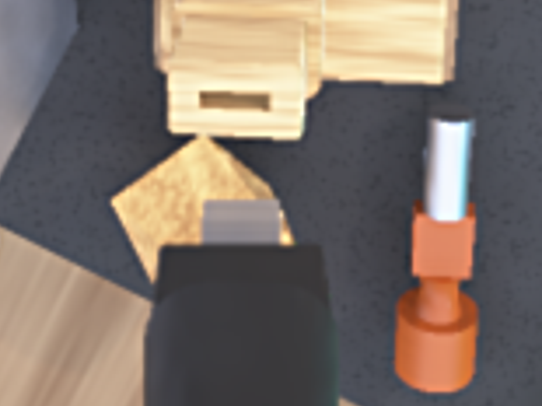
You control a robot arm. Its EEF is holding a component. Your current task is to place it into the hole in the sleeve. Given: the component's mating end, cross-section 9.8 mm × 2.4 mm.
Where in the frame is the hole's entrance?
(234, 100)
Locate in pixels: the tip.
(241, 207)
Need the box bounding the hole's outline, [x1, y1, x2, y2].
[198, 90, 270, 111]
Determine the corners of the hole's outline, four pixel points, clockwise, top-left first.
(198, 90), (270, 93), (270, 111), (198, 108)
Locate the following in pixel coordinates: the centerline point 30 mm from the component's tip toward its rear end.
(241, 344)
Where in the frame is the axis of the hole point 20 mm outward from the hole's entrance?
(218, 173)
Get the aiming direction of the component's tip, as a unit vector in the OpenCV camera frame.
[0.00, -0.30, 0.95]
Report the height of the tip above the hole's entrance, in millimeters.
20.1 mm
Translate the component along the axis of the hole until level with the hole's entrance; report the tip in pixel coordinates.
(255, 132)
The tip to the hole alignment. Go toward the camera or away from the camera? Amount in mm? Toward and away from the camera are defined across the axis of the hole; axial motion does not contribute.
toward, 4.3 mm
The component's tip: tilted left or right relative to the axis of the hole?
left
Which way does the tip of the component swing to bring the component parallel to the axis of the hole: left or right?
right
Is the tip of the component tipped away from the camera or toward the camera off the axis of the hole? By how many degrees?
away, 4°
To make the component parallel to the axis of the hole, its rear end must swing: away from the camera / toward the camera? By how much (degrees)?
away, 4°
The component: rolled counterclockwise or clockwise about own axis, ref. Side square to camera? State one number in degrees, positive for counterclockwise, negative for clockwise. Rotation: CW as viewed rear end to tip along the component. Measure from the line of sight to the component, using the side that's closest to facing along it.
0
